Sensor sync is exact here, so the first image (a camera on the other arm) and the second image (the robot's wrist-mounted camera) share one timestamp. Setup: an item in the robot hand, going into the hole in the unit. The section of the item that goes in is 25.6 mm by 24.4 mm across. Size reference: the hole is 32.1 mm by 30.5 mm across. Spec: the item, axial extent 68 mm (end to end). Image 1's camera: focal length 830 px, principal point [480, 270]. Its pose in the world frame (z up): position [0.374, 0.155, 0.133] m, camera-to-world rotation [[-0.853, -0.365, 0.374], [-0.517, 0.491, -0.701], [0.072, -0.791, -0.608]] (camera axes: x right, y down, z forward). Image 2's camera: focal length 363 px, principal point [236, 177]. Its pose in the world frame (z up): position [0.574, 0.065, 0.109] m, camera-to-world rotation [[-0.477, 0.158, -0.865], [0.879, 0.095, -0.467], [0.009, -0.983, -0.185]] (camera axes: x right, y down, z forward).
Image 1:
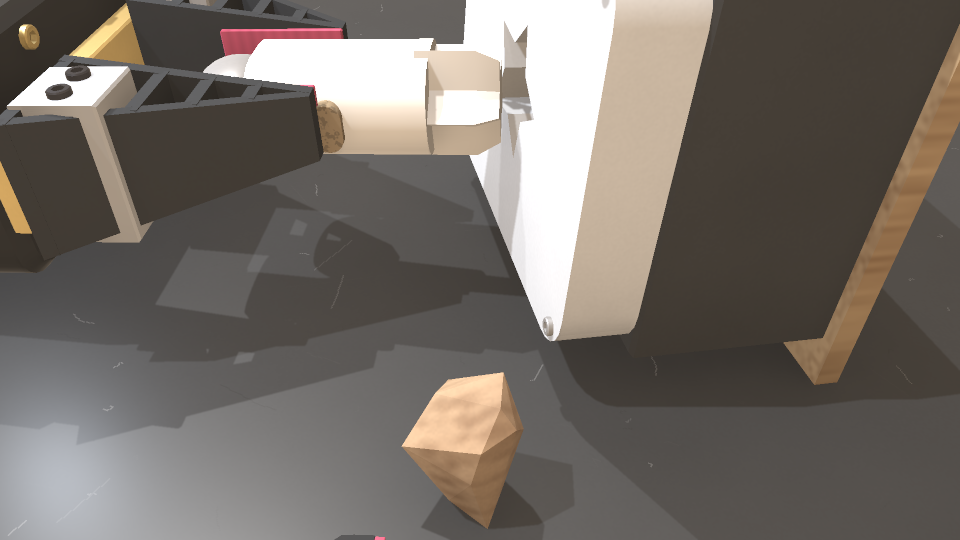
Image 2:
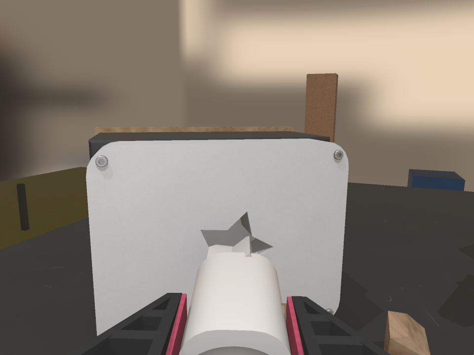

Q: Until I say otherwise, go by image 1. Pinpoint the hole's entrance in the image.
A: [514, 84]

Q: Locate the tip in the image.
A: [500, 96]

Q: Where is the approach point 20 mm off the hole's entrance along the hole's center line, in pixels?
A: [427, 87]

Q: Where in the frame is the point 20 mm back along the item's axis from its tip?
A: [413, 96]

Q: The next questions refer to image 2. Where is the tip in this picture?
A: [237, 259]

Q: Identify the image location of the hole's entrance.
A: [234, 250]

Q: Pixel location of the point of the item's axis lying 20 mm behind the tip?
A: [236, 288]

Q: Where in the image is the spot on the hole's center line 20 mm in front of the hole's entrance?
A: [248, 271]

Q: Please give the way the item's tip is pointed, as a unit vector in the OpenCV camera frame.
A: [0.01, -0.28, 0.96]

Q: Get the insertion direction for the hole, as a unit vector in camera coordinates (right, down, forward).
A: [-0.26, -0.18, 0.95]

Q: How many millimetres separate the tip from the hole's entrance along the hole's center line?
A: 3.1 mm

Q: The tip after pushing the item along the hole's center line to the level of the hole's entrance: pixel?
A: [235, 256]

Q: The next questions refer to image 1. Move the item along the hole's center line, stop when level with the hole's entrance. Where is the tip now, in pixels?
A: [513, 96]

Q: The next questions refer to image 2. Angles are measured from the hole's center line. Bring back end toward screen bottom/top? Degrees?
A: Toward screen top, 6°

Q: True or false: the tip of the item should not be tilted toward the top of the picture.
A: True

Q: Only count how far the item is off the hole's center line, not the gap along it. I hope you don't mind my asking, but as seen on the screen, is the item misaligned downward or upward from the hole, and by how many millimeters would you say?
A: Downward, 2.5 mm

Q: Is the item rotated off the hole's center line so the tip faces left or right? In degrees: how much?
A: 16° right

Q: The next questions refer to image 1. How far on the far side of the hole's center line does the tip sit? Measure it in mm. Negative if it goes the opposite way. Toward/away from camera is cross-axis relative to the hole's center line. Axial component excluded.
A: 0.5
